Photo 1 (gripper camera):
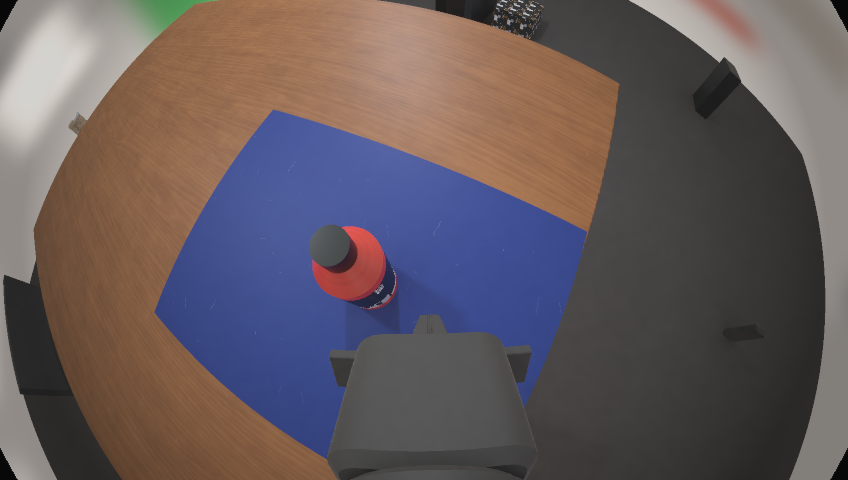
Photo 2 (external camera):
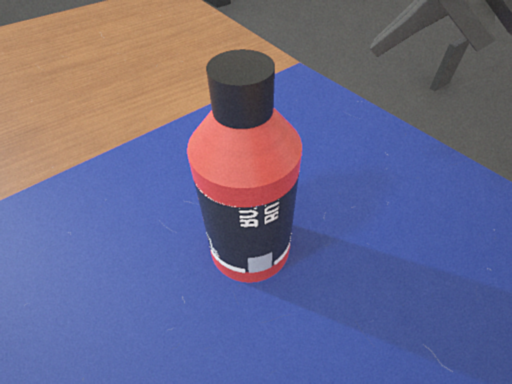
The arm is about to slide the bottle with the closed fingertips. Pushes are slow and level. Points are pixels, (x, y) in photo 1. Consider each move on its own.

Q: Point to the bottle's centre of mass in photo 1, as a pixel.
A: (358, 272)

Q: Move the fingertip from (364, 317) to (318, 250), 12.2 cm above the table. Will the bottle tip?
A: Yes.

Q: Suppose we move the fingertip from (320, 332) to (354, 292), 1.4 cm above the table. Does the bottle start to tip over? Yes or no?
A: No

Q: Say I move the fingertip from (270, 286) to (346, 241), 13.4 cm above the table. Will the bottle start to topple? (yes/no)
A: yes

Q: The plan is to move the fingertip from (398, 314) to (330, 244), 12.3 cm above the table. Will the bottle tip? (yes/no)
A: yes

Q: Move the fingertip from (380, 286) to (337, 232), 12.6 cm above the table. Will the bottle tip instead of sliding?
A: Yes.
